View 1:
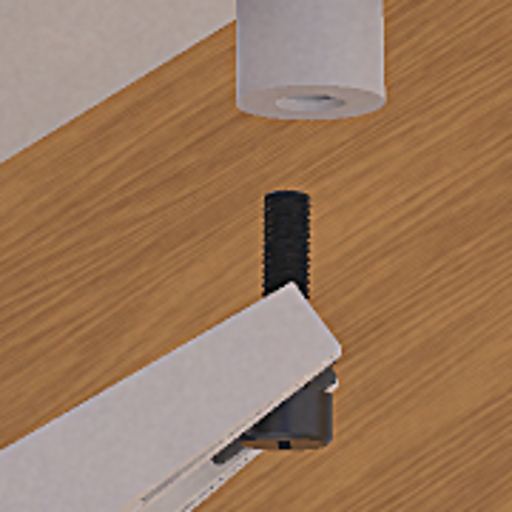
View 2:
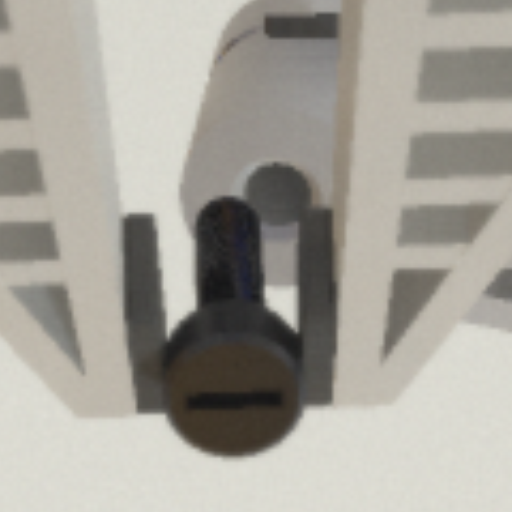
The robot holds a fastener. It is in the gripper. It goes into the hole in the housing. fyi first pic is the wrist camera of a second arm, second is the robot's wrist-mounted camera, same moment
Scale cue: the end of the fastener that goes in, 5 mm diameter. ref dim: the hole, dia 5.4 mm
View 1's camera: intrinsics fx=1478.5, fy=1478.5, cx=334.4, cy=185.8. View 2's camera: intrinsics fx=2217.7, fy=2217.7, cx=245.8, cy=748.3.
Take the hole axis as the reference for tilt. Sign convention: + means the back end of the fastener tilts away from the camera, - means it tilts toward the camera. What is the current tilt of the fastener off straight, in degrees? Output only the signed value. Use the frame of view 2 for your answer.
-3
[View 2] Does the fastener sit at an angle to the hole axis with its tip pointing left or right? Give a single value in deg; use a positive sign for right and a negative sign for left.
-7
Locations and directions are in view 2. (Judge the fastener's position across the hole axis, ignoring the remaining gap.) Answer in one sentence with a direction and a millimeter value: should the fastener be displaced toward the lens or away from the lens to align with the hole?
It should be displaced 1.8 mm away from the lens.
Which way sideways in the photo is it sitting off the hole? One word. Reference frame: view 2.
left
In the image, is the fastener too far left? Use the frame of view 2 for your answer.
Yes
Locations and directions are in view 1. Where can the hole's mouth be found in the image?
(310, 103)
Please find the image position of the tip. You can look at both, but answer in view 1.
(287, 196)
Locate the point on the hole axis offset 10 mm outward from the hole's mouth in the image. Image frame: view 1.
(311, 200)
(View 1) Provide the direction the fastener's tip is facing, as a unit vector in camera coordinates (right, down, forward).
[0.00, -0.95, 0.30]
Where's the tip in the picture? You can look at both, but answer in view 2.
(227, 225)
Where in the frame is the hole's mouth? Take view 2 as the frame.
(276, 200)
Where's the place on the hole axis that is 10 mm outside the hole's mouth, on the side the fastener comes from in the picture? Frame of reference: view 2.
(264, 262)
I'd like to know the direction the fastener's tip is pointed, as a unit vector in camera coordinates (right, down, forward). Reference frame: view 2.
[-0.02, -0.63, 0.77]
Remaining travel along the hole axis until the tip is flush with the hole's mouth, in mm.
9.1 mm
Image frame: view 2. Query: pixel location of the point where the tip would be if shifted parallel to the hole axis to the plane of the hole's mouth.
(239, 170)
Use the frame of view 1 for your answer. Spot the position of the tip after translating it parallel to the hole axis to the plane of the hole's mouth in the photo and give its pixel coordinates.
(286, 109)
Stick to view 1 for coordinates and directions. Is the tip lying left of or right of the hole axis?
left
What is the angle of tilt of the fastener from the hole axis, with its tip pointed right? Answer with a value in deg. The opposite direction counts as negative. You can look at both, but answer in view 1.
1
